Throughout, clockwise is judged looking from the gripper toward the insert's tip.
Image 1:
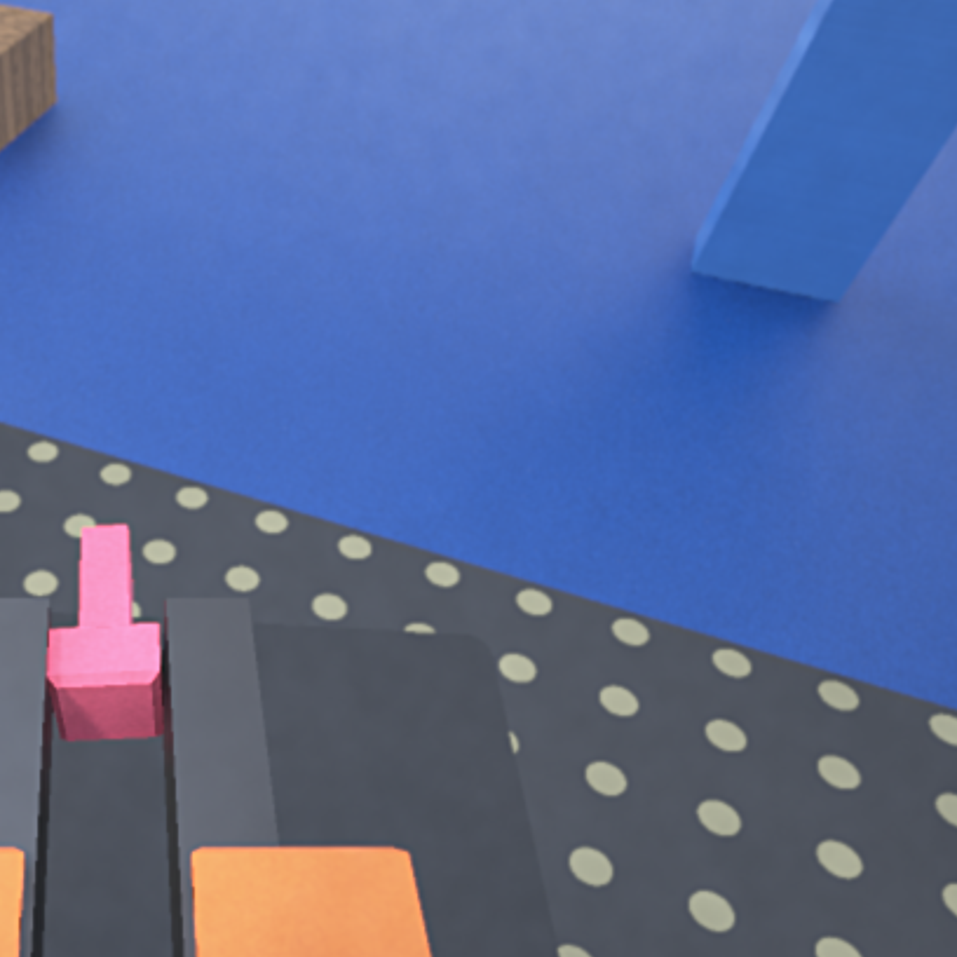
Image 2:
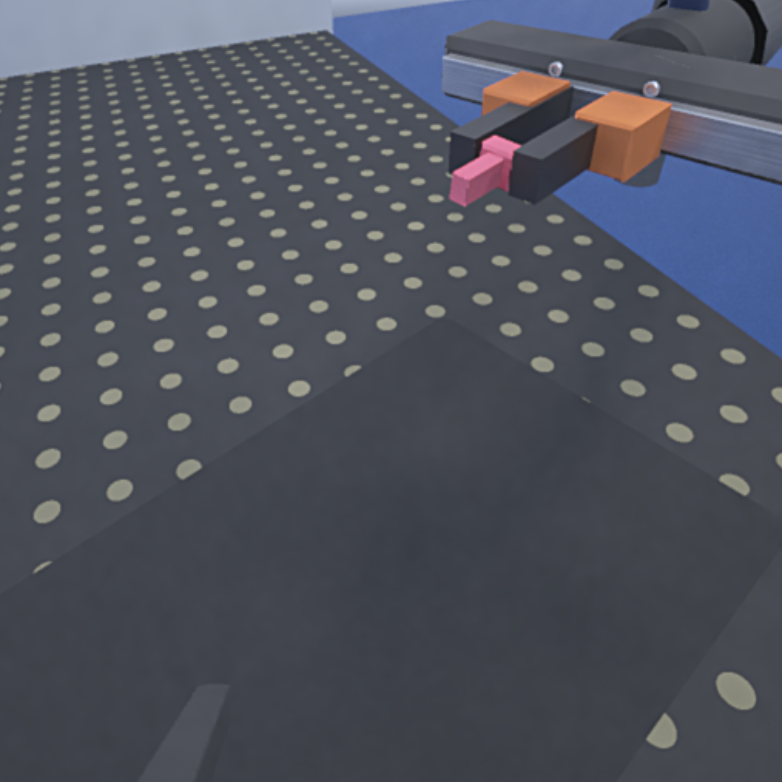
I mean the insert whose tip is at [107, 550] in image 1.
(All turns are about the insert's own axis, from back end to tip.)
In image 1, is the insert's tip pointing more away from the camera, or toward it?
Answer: away

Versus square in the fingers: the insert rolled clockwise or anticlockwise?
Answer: anticlockwise
